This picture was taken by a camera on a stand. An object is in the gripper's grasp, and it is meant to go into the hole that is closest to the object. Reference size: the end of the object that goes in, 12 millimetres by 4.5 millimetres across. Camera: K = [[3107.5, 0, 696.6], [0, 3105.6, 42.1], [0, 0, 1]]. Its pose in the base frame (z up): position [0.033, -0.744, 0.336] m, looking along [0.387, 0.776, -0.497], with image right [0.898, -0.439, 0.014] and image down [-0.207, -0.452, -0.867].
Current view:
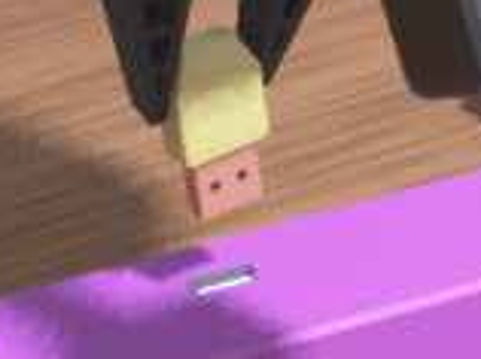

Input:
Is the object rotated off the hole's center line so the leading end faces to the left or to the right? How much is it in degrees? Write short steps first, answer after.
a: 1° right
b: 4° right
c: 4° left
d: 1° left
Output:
Leading end at (226, 203)
30 mm back along its center line: (203, 51)
If it were straight, that would be at (215, 51)
The difference has a component of 11.9 px to the left
At about 6.11 px/mm, that's 11.9 / 6.11 = 1.9 mm
Its tail end leans asin(1.9 / 30) = 4° that way, so its leading end points to the right
Answer: b
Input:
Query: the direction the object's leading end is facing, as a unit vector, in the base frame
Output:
[0.06, -0.02, -1.00]
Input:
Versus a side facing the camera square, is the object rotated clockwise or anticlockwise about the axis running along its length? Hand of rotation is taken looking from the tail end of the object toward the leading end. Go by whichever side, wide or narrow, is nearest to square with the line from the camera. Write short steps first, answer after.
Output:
Across its leading end, its midline runs from (196, 216) to (256, 190)
Square to the camera, that would run from (191, 208) to (261, 197)
So it's rolled about 27° anticlockwise
Answer: Anticlockwise
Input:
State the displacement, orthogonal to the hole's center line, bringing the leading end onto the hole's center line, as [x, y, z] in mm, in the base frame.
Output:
[-0.4, 4.2, 0.0]
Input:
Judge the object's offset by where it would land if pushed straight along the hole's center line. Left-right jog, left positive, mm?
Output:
1.6 mm
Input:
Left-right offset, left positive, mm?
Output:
-1.6 mm
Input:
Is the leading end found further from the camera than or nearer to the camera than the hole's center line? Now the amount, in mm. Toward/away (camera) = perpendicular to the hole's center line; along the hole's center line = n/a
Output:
Nearer, 3.9 mm
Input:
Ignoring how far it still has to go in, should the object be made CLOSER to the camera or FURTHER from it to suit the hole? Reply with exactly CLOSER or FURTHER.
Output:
FURTHER
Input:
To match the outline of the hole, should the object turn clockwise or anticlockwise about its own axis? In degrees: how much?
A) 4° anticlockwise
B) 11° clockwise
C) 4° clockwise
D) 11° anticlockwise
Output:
B
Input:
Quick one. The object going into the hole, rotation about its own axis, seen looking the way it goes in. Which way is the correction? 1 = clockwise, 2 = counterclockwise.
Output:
1
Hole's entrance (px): (222, 279)
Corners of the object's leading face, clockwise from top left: (189, 211), (249, 185), (263, 195), (203, 222)
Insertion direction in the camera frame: [-0.01, 0.87, 0.50]
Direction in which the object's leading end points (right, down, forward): [0.05, 0.86, 0.50]
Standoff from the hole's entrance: 18.0 mm
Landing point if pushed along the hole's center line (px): (232, 290)
